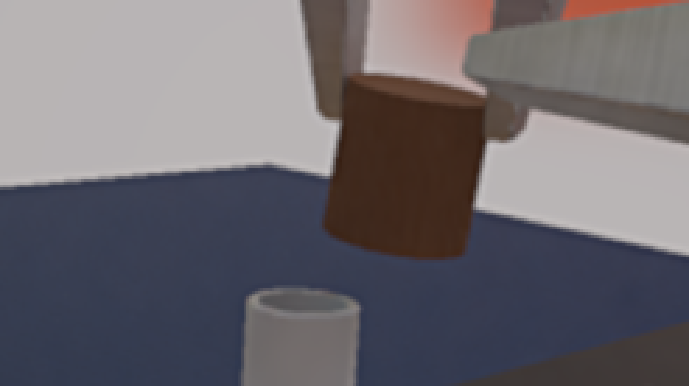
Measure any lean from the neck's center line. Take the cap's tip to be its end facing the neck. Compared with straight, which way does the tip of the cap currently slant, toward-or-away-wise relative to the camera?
Away from the camera
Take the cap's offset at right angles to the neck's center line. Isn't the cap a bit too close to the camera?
No
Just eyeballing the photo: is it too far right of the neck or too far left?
It's too far right.
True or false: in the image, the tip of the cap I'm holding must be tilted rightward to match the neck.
True
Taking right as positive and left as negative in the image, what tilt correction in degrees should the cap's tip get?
6°
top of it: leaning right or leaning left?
right
